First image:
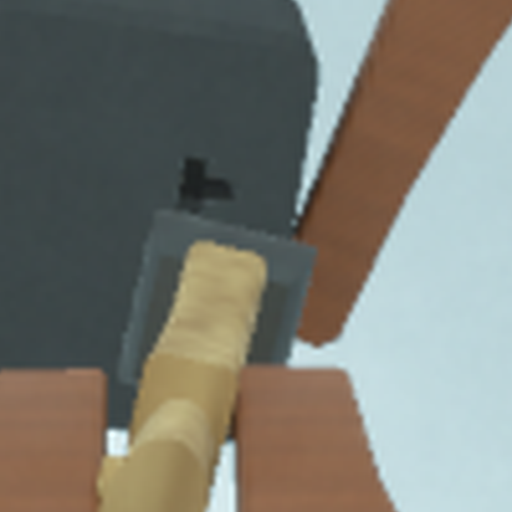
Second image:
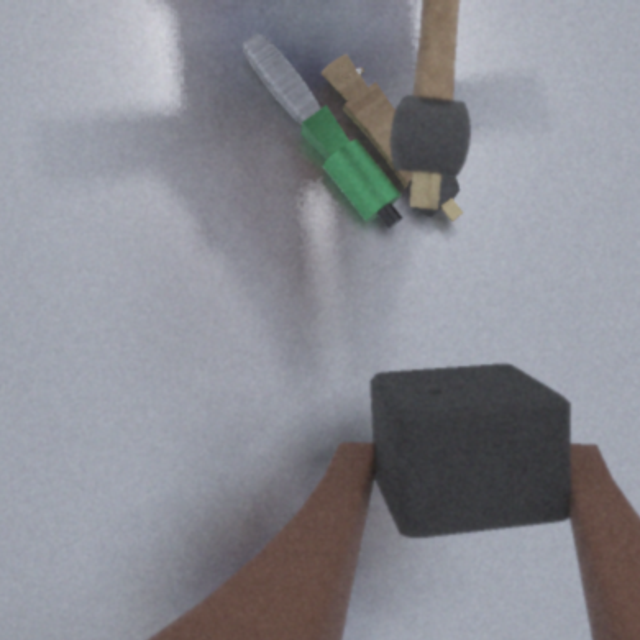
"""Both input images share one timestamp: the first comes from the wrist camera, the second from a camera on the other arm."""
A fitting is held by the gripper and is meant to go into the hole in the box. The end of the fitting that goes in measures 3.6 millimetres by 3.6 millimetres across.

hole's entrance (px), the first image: (208, 189)
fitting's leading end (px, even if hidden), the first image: (227, 276)
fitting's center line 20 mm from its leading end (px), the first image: (202, 358)
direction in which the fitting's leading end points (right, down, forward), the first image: [0.11, -0.21, 0.97]
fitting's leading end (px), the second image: (423, 207)
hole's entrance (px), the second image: (428, 391)
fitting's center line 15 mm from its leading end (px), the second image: (432, 95)
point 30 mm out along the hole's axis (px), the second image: (420, 184)
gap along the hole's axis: 26.8 mm
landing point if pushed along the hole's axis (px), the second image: (430, 394)
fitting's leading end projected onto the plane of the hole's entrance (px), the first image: (212, 168)
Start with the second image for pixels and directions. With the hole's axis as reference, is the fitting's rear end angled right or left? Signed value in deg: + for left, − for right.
-7
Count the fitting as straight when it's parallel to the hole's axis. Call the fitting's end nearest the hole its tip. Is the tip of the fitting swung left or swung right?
It's swung left.
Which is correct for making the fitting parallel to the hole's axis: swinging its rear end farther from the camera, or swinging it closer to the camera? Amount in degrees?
1° farther
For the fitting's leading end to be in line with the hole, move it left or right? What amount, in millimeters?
0.2 mm left
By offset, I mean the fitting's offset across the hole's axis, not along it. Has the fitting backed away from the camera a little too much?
No
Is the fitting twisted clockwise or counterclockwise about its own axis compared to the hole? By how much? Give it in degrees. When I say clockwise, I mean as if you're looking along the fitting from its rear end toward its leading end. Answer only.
4° clockwise
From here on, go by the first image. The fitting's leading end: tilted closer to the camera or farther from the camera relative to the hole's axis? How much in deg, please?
4° farther
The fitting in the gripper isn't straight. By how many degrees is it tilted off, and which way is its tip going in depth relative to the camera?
4°, tip away from the camera
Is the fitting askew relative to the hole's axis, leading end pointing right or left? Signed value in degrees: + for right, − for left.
6
